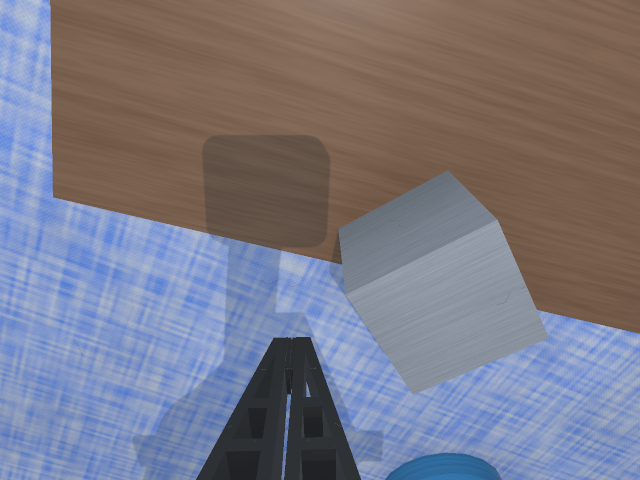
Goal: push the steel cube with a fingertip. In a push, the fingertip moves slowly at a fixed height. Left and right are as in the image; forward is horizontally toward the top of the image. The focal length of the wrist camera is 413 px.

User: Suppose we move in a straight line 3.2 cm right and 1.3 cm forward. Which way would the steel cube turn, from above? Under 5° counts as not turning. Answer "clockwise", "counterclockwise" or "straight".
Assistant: straight
